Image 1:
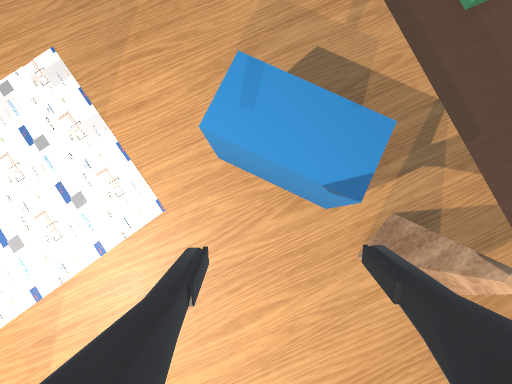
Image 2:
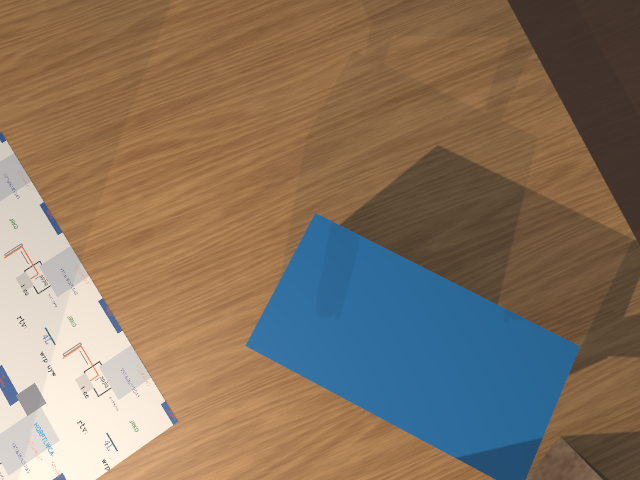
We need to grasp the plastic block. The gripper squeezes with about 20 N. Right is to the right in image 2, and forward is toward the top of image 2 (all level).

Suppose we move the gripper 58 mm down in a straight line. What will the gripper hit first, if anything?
Nothing
